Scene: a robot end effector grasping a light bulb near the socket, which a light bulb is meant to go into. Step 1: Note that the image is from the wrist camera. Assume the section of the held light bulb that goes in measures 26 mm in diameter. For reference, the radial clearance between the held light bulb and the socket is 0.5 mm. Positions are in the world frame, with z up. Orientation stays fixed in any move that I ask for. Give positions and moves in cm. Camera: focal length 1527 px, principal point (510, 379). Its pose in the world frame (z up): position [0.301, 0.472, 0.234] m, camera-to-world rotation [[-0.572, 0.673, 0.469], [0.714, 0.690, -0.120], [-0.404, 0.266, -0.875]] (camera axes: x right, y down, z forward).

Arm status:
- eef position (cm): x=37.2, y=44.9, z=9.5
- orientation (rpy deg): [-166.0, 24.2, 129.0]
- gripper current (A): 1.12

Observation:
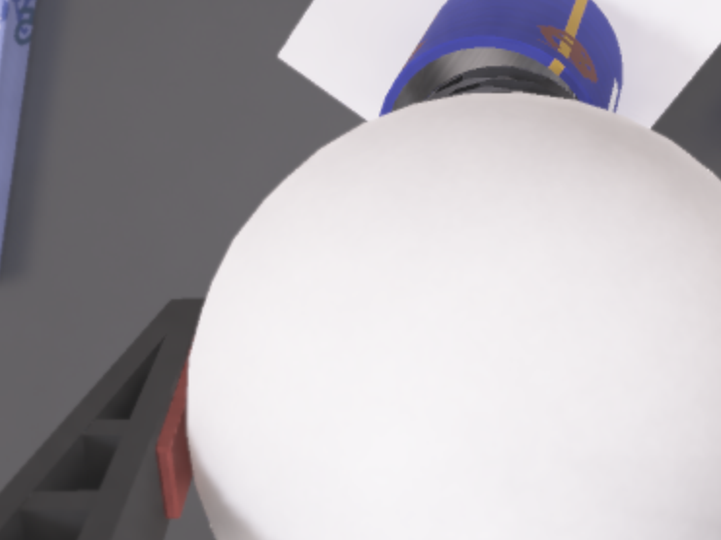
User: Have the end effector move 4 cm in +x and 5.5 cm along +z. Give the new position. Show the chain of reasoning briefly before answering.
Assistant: Now at x=37.2, y=44.9, z=9.5
Move by x=4.0, y=0.0, z=5.5
x: 37.2 + 4.0 = 41.2
y: 44.9 + 0.0 = 44.9
z: 9.5 + 5.5 = 15.0
Final answer: x=41.2, y=44.9, z=15.0
